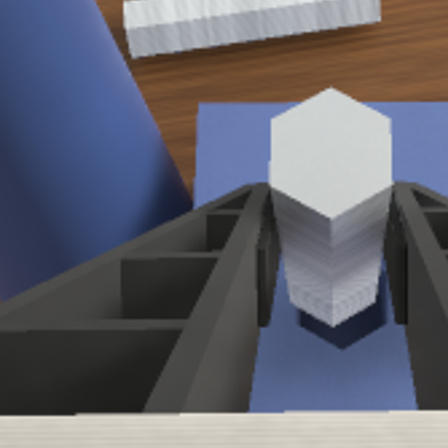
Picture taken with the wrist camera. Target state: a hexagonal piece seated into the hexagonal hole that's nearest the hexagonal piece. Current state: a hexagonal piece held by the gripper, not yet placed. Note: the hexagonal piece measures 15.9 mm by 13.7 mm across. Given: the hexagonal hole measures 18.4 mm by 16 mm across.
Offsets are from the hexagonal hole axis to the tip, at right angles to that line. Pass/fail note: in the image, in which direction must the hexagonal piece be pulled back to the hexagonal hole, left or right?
Right
